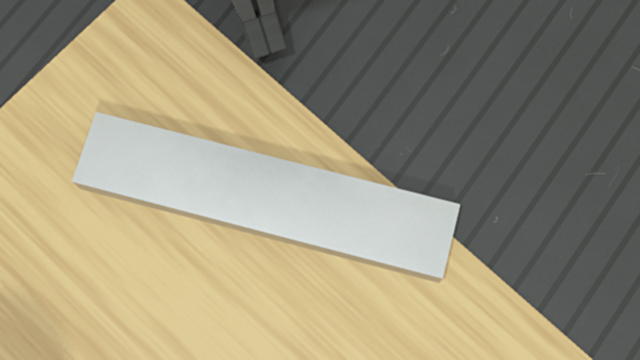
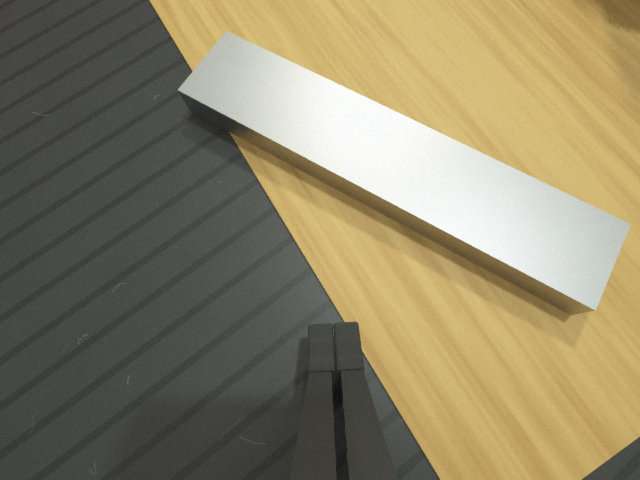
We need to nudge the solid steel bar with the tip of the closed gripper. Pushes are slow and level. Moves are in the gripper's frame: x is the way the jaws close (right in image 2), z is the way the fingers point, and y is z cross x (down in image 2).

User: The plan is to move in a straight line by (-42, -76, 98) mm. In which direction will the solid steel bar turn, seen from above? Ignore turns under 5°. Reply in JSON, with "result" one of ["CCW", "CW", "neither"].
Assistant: {"result": "CW"}
